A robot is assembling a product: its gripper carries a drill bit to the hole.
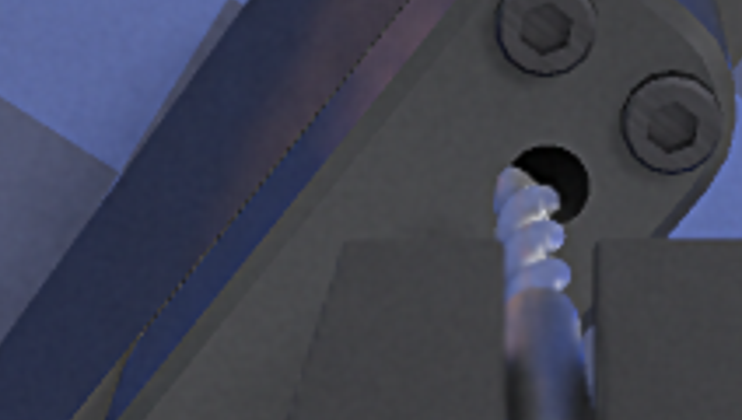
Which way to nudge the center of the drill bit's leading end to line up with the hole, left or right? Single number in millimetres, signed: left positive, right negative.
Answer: -1.3

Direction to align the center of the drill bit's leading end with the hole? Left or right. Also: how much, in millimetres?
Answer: Right, 1.3 mm

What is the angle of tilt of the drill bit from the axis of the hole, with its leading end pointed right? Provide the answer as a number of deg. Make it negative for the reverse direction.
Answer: -2

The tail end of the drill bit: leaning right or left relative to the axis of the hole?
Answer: Right

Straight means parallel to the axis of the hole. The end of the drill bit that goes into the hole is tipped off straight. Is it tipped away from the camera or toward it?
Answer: away

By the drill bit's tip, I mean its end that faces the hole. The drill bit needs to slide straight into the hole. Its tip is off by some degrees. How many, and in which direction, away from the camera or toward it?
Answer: 6 degrees, away from the camera.

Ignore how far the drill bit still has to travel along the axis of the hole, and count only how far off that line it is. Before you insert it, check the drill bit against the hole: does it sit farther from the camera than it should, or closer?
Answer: Closer

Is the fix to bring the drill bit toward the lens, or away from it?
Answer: Away from the lens, 2.7 mm.
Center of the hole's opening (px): [547, 186]
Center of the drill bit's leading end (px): [525, 193]
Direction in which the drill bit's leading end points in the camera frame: [-0.03, -0.27, 0.96]
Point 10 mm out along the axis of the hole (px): [547, 239]
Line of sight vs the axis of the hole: 17°
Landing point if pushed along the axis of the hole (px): [525, 141]
